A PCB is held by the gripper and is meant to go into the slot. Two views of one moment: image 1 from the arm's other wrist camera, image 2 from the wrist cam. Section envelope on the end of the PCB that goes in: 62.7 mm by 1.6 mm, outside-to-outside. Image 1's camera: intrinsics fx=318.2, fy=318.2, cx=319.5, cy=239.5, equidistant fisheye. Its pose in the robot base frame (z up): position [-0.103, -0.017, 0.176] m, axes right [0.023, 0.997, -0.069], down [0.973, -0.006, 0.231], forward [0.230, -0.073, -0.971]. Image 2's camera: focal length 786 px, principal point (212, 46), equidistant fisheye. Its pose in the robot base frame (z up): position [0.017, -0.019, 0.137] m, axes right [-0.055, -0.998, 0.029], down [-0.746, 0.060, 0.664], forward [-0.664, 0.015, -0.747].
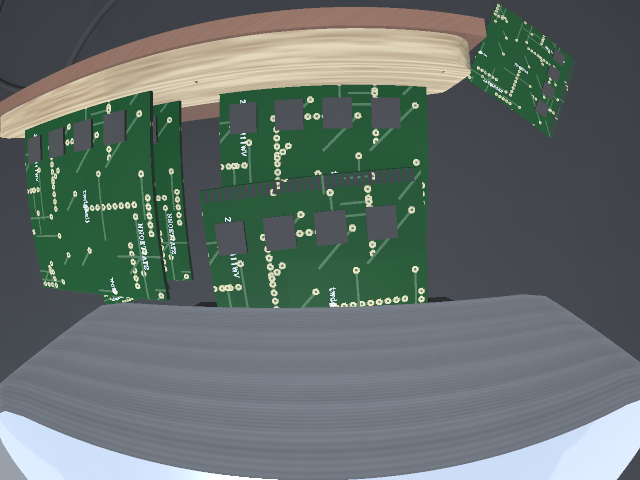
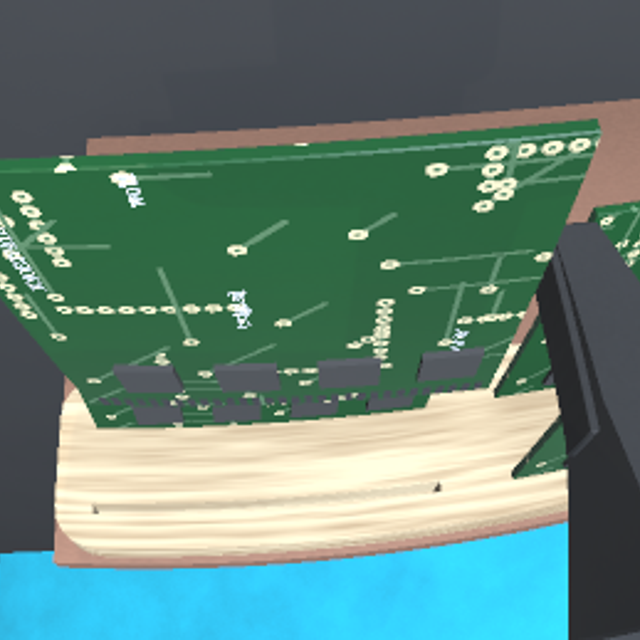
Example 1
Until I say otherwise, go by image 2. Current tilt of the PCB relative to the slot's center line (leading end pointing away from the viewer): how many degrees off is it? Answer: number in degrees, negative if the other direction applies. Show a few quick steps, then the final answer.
Leading end at (287, 399)
50 mm back along its center line: (258, 248)
If it were straight, that would be at (298, 214)
The difference has a component of 33.0 px toward the viewer
At about 7.96 px/mm, that's 33.0 / 7.96 = 4.1 mm
Its rear end leans asin(4.1 / 50) = 5° that way, so its leading end points away from the viewer
Answer: +5
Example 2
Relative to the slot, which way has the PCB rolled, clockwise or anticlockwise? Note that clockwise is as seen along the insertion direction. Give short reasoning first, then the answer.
Across its leading end, its midline runs from (98, 400) to (480, 384)
Matched to the slot, that would run from (97, 412) to (478, 372)
So it's rolled about 4° clockwise
Answer: clockwise
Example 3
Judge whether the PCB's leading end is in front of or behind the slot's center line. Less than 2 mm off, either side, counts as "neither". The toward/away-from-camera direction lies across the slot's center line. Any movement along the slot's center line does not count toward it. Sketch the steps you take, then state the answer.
Image 2: leading end at (287, 399), slot at (267, 504)
Image 1: leading end at (308, 176), slot at (316, 69)
Let g be the gap along the axis, d the offset away from image 2's camera, and s the offset to the right in image 2
s ≈ 2.4 mm
In image 2 it looks 16.8 mm out along the axis: 0.26 g + 0.97 d - 0.03 s = 16.8
In image 1 it looks 28.7 mm out along the axis: 0.95 g + 0.3 d - 0.01 s = 28.7
Solving: g = 27.0 mm, d = 10.1 mm
Answer: behind
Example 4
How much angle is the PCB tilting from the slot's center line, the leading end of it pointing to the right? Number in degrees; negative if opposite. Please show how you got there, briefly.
Leading end at (287, 399)
50 mm back along its center line: (258, 248)
If it were straight, that would be at (298, 214)
The difference has a component of 38.6 px to the left
At about 9.76 px/mm, that's 38.6 / 9.76 = 4.0 mm
Its rear end leans asin(4.0 / 50) = 5° that way, so its leading end points to the right
Answer: +5
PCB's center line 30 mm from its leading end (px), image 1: (319, 282)
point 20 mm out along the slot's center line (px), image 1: (318, 148)
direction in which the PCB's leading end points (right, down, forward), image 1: [-0.10, -0.98, -0.15]
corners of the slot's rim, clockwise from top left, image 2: (95, 503), (436, 481), (438, 491), (95, 514)
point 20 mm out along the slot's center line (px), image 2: (268, 473)
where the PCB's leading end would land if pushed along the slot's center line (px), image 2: (283, 453)
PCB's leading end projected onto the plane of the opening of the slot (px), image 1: (306, 80)
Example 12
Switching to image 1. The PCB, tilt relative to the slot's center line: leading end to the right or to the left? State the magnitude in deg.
left, 5°
